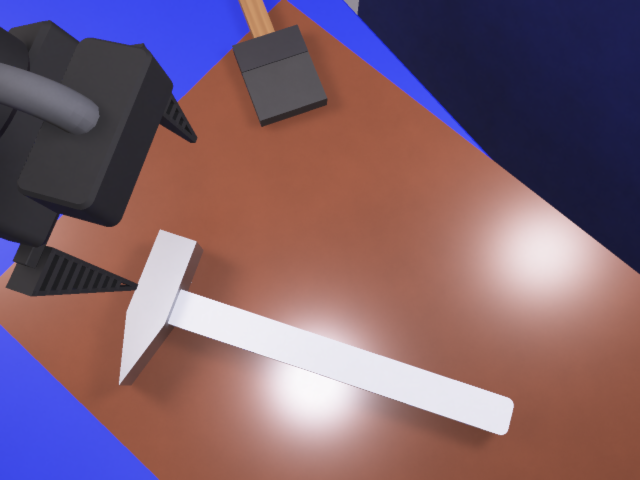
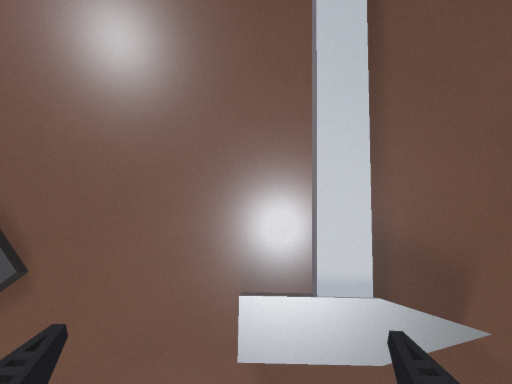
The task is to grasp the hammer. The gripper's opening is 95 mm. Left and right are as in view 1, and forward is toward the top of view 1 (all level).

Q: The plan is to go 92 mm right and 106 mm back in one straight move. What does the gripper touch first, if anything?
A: Nothing
